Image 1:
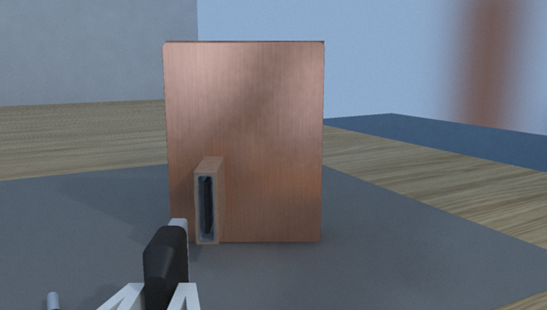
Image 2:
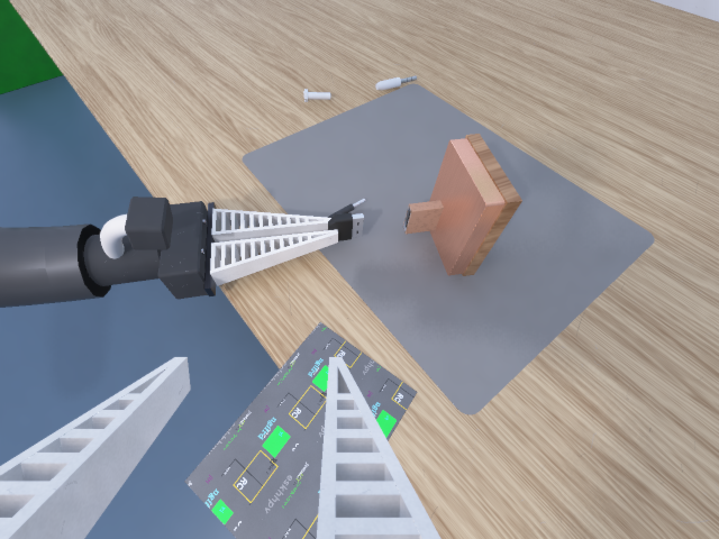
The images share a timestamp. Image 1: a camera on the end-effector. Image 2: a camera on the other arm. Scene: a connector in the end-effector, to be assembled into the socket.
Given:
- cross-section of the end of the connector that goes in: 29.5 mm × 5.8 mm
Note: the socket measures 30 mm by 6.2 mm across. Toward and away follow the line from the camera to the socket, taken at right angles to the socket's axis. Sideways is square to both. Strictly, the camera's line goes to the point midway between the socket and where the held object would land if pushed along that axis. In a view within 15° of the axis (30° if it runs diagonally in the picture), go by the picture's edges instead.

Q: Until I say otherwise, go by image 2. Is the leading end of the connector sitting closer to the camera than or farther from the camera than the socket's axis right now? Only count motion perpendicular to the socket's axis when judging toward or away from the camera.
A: Farther

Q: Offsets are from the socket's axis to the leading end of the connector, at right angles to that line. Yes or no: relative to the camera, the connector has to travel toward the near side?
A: Yes
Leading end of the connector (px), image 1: x=180, y=258
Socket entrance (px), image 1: x=206, y=209
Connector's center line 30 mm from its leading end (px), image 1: x=159, y=303
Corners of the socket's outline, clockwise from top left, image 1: x=197, y=175, x=212, y=175, x=214, y=241, x=200, y=241
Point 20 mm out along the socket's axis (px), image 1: x=198, y=225
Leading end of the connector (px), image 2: x=362, y=225
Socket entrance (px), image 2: x=407, y=219
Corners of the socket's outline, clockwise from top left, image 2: x=408, y=206, x=410, y=211, x=405, y=231, x=403, y=226
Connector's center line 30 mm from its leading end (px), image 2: x=332, y=229
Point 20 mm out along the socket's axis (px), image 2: x=387, y=222
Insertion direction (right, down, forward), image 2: [0.98, -0.14, 0.11]
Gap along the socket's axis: 43.7 mm
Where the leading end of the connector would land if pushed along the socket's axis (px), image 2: x=405, y=219
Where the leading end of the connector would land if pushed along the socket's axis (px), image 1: x=200, y=215

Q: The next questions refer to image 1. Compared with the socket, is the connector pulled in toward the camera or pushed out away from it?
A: Pushed out
